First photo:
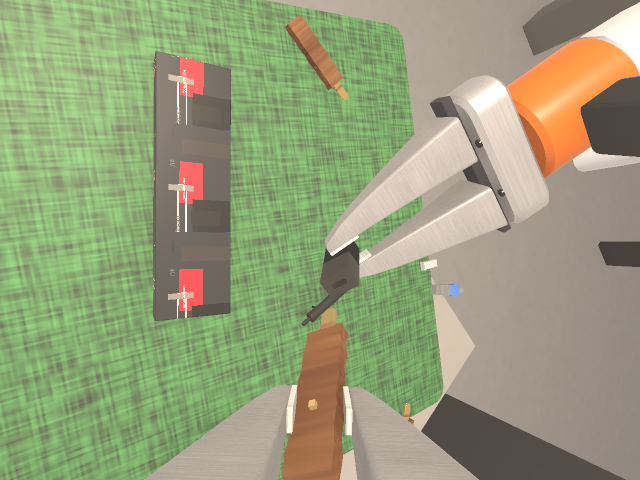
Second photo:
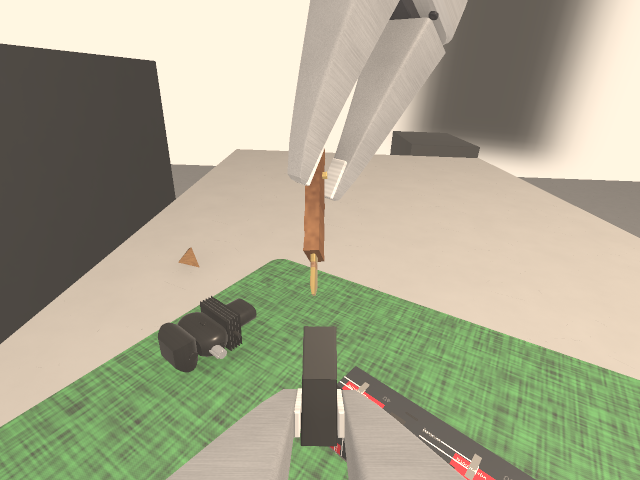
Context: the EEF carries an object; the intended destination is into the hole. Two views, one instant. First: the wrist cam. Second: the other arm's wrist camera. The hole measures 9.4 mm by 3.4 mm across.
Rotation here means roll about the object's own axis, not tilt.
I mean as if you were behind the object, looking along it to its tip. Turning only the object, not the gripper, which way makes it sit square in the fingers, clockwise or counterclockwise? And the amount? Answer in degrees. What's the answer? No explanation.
26° clockwise
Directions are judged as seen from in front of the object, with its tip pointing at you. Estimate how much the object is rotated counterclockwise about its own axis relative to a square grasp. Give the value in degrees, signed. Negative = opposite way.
-26
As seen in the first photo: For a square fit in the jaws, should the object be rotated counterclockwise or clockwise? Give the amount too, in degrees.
26° clockwise
